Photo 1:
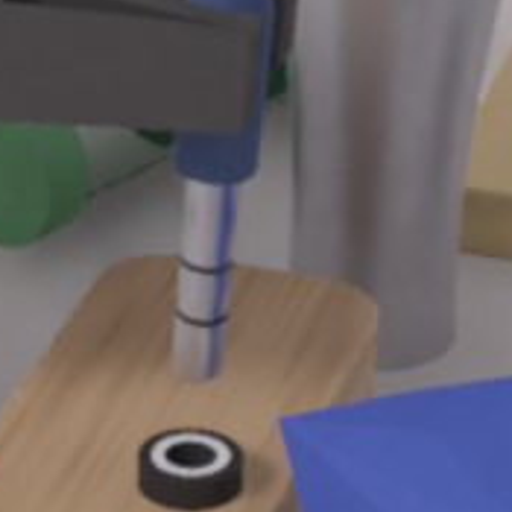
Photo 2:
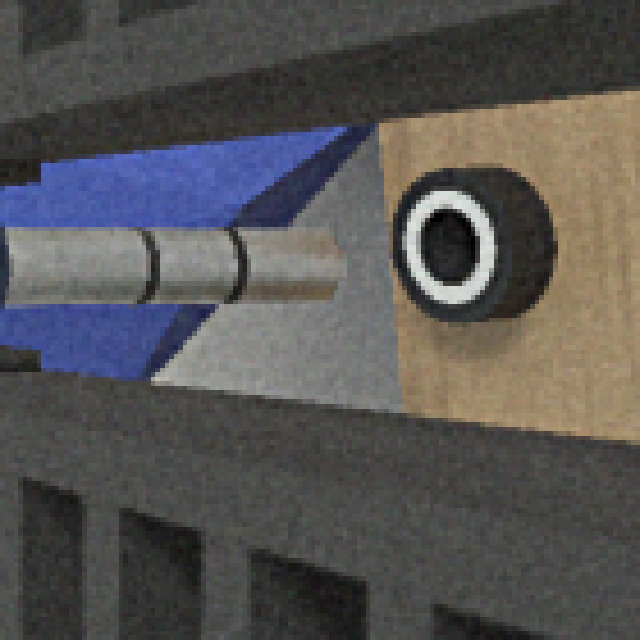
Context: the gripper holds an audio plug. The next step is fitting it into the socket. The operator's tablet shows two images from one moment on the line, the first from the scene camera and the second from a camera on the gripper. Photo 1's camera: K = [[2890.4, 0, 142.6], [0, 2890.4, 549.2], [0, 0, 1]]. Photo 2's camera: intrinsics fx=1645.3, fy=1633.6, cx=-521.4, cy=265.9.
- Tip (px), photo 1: [196, 372]
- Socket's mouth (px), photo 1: [190, 455]
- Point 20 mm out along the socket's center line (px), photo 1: [194, 313]
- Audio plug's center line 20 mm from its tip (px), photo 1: [208, 235]
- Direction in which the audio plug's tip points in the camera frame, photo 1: [-0.06, 0.77, 0.63]
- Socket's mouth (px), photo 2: [448, 246]
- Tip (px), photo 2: [327, 266]
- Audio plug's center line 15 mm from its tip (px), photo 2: [157, 266]
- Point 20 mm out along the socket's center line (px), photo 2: [238, 267]
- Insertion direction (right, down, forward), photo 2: [0.98, -0.09, 0.20]
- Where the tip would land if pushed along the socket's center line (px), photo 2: [446, 254]
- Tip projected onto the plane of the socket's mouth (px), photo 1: [194, 452]

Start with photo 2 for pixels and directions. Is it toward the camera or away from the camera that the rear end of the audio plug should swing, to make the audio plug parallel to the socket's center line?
Toward

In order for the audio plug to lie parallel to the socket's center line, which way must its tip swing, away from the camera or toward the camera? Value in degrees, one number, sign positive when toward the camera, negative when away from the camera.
-4

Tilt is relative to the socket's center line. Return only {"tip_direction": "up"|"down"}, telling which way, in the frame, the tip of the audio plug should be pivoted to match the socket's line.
{"tip_direction": "up"}

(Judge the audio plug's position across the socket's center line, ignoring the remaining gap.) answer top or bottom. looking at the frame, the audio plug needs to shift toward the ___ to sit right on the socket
top

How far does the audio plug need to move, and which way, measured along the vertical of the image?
1 mm toward the top
